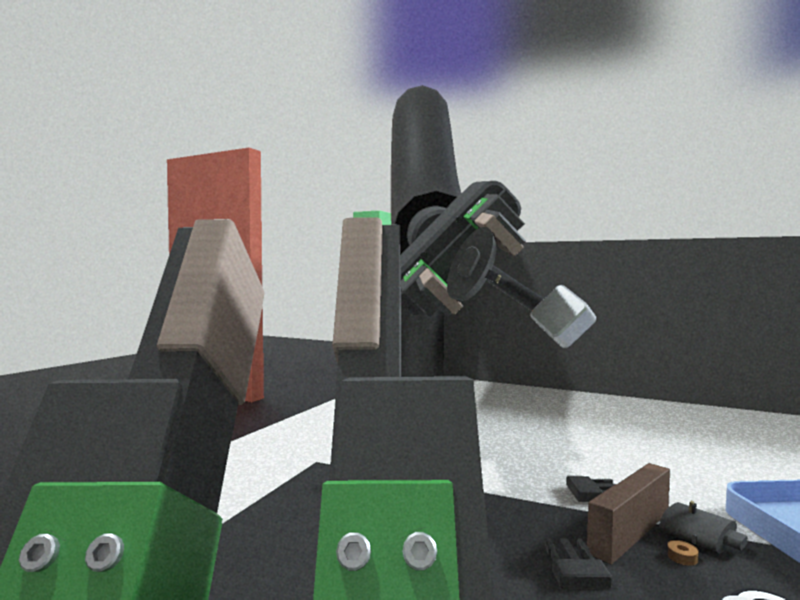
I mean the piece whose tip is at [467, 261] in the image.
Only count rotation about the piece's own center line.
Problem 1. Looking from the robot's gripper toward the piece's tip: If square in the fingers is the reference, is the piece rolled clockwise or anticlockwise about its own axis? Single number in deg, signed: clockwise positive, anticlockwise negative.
+19
